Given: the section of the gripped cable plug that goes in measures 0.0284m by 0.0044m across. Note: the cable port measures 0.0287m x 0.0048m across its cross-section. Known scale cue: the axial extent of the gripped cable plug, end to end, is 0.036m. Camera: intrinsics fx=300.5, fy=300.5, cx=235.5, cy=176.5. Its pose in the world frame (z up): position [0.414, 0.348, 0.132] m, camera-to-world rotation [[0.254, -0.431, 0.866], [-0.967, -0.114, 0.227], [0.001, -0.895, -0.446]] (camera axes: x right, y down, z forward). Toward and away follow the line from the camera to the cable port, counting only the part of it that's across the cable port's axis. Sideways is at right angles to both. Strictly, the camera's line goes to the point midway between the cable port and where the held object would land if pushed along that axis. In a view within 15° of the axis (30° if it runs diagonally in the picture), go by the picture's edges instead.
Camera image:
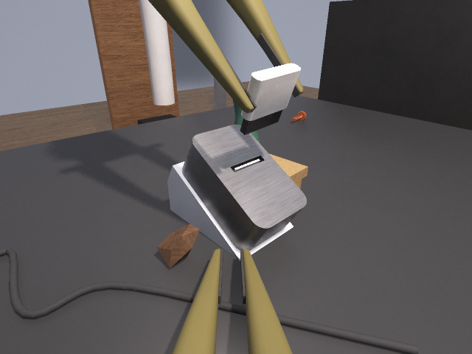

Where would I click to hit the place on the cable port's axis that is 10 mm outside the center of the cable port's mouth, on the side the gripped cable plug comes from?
(254, 153)
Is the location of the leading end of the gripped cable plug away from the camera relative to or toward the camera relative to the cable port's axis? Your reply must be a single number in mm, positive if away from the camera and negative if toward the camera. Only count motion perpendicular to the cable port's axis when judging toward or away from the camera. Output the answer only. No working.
1.3
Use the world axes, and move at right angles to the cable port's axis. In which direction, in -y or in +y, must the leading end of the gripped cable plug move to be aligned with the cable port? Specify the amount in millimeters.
-y, 4.6 mm
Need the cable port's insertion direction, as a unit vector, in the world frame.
[0.27, 0.43, -0.86]
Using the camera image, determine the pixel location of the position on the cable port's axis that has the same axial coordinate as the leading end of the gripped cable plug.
(266, 131)
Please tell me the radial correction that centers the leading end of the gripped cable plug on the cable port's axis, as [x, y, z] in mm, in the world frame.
[-1.2, -4.6, -2.7]
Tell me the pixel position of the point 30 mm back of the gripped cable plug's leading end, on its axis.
(274, 81)
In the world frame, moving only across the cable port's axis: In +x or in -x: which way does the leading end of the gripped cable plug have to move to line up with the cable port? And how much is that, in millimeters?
-x, 1.2 mm
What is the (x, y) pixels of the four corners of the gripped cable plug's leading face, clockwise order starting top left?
(239, 130), (273, 118), (278, 122), (244, 135)
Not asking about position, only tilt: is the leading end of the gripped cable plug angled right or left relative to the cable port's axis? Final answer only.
right
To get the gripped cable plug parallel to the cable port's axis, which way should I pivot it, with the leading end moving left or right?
left
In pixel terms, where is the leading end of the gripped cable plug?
(259, 126)
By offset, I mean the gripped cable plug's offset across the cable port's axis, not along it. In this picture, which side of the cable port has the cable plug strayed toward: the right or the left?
It has strayed toward the left.
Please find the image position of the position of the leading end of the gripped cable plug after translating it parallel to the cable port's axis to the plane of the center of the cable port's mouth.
(241, 158)
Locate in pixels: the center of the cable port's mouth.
(248, 163)
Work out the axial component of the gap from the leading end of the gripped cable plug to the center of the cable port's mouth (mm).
29.5 mm
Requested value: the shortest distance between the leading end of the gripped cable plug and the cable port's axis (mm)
5.4 mm
